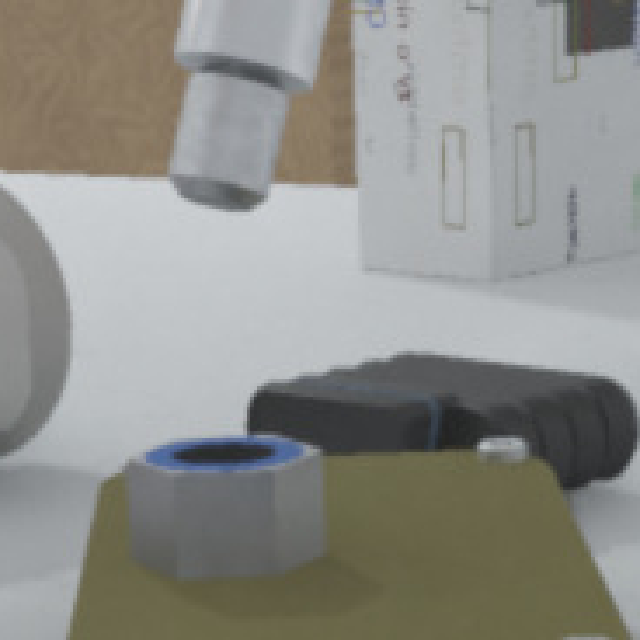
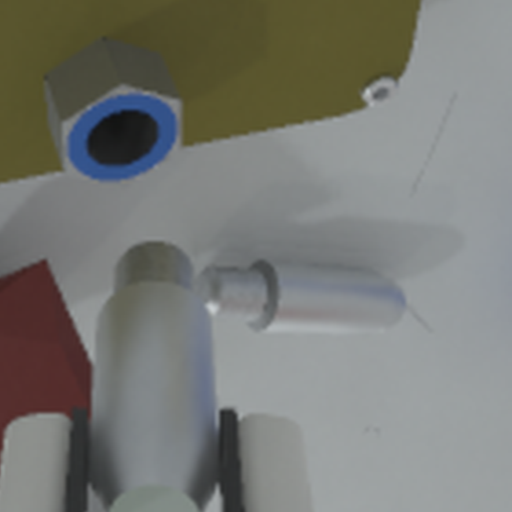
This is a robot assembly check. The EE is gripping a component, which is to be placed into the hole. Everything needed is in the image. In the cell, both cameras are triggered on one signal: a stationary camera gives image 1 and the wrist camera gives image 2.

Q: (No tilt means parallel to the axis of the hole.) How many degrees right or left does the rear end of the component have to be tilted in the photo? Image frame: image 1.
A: 15° left.
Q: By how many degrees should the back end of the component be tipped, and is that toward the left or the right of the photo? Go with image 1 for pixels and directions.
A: 15°, toward the left.
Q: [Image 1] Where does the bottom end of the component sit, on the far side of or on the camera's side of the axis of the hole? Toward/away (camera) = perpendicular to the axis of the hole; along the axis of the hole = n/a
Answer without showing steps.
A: far side
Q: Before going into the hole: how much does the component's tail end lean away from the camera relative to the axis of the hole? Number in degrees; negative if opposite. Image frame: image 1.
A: +15
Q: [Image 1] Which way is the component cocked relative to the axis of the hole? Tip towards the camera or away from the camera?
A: towards
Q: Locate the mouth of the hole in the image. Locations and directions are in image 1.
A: [224, 453]
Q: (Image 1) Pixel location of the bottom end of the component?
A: [214, 203]
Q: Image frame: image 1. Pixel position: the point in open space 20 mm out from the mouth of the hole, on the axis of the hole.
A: [216, 267]
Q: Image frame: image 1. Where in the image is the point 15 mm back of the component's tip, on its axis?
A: [244, 63]
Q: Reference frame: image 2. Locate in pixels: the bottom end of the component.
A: [154, 267]
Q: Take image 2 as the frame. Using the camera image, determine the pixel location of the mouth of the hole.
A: [122, 138]
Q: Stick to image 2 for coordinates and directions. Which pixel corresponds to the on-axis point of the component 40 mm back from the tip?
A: [154, 466]
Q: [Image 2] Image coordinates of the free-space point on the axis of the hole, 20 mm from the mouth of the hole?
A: [158, 231]
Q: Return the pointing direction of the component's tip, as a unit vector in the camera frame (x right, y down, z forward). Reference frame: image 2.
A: [0.01, -0.57, 0.82]
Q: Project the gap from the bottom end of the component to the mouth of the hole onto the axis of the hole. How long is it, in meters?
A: 0.0264 m
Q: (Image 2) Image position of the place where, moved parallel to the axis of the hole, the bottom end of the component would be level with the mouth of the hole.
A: [107, 141]
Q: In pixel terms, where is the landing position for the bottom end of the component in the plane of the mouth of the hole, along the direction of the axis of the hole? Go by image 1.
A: [225, 449]
